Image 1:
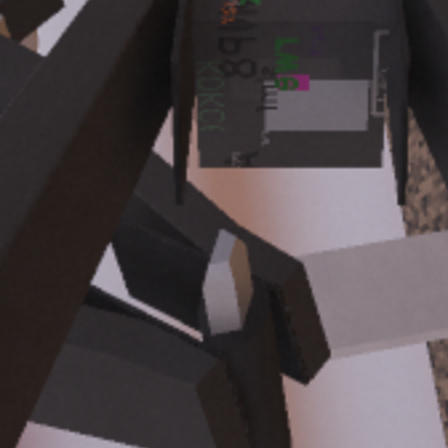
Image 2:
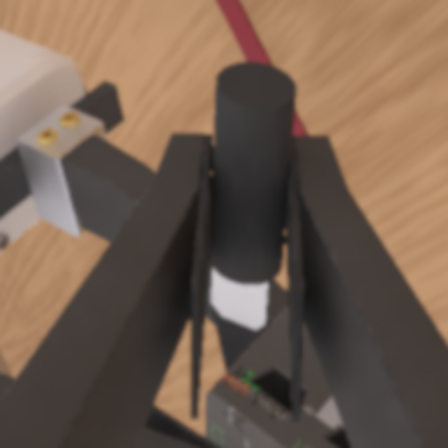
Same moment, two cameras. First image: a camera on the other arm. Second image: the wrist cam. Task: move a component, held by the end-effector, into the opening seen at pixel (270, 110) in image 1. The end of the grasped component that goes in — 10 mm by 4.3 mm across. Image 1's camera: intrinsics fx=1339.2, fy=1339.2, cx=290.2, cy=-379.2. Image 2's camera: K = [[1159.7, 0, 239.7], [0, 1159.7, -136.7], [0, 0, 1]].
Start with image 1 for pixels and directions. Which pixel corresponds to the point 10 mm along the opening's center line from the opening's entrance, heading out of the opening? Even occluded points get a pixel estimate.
(270,158)

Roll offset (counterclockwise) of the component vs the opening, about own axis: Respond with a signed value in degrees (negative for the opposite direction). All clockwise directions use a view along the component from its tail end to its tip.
14

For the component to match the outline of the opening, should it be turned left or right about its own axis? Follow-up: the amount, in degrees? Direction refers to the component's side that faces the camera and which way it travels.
right, 14 degrees

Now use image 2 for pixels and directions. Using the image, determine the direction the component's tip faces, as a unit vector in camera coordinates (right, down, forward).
[-0.04, 0.89, 0.45]

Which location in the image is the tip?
(242,317)

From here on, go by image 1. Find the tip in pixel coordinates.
(223,247)

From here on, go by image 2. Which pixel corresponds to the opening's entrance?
(282,387)

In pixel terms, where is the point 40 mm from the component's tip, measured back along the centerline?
(253,132)

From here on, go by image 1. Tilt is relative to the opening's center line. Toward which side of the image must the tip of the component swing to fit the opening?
Right

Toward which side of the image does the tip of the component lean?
Left

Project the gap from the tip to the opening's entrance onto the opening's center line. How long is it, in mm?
24.3 mm

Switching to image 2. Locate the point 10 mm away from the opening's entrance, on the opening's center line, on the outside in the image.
(284,354)

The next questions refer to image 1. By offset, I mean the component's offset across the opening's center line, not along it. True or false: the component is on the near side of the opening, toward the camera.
True

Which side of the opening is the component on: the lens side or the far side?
the lens side

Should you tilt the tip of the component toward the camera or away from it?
toward

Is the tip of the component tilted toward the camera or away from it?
away

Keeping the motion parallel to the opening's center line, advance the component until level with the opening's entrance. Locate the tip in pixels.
(219,134)

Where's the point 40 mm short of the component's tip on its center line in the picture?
(253,416)

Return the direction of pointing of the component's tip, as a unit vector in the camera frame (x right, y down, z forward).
[-0.10, -0.89, -0.44]

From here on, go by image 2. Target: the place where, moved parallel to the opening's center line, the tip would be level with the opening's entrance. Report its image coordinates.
(240,401)
